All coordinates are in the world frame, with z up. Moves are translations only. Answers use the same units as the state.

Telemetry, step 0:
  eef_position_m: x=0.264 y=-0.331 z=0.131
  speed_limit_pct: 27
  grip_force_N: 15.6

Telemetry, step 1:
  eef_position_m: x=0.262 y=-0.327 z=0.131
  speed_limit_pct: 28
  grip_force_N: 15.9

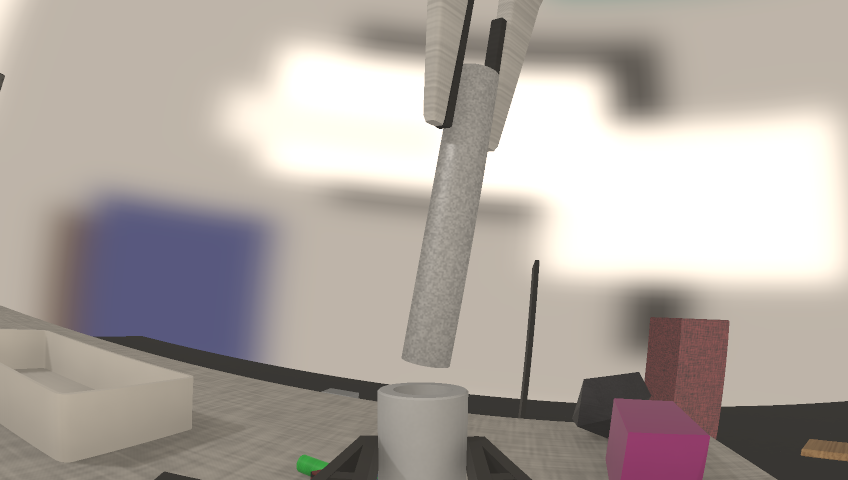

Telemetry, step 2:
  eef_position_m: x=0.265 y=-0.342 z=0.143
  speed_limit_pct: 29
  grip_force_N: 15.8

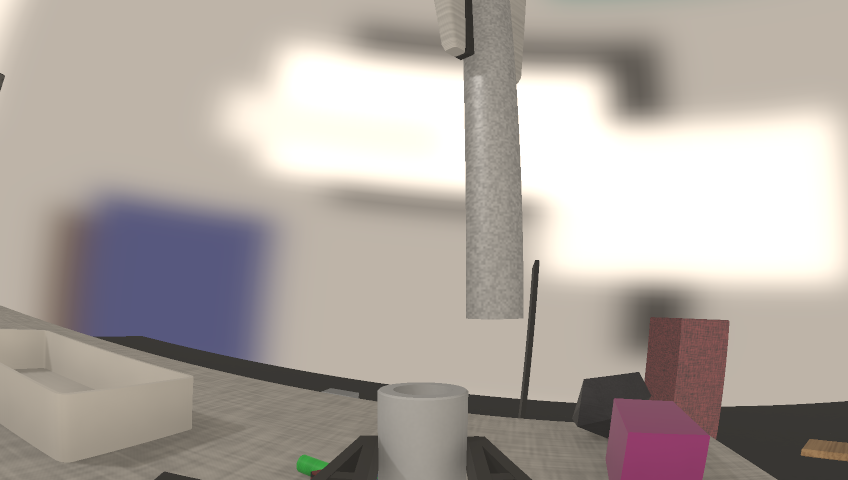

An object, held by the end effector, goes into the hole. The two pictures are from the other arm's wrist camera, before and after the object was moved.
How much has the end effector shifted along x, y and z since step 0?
x=0.001 y=-0.011 z=0.012
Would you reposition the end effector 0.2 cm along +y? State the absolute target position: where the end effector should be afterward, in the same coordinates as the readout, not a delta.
x=0.265 y=-0.340 z=0.143
